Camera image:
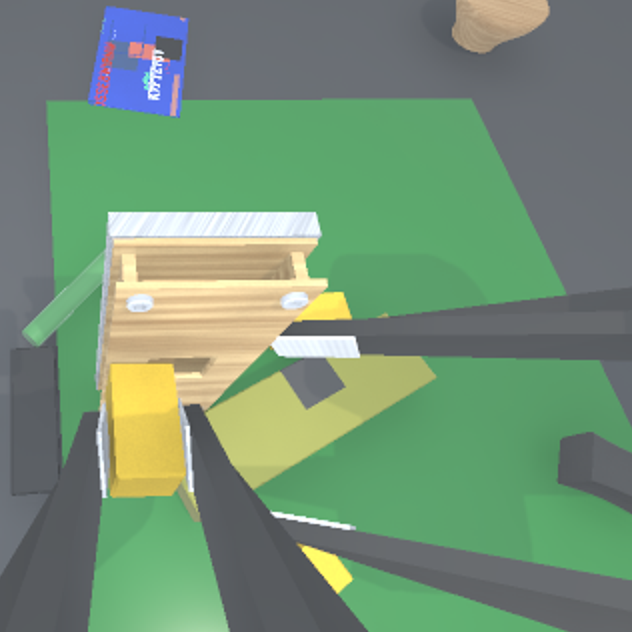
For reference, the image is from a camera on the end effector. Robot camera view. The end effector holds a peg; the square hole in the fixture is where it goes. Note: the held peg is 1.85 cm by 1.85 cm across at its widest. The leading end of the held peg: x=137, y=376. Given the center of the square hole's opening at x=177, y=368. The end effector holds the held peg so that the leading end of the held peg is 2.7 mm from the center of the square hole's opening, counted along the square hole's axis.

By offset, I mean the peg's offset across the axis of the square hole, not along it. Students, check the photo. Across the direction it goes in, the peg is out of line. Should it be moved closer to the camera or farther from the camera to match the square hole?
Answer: Farther

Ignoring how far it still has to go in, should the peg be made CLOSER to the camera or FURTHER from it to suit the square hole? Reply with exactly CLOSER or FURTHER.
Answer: FURTHER

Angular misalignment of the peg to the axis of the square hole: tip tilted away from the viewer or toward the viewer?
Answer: away

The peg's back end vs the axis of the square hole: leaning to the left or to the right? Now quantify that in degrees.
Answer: 1° right

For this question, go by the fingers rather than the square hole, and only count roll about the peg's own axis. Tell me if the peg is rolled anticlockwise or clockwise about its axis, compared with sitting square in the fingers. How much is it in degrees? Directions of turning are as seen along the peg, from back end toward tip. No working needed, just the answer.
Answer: 10° clockwise
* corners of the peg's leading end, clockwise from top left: x=112, y=362, x=169, y=363, x=159, y=389, x=107, y=389
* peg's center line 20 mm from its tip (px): x=142, y=438
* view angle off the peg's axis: 62°
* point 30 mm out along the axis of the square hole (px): x=187, y=466
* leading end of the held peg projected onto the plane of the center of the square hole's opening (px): x=136, y=368
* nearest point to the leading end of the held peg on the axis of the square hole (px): x=178, y=377
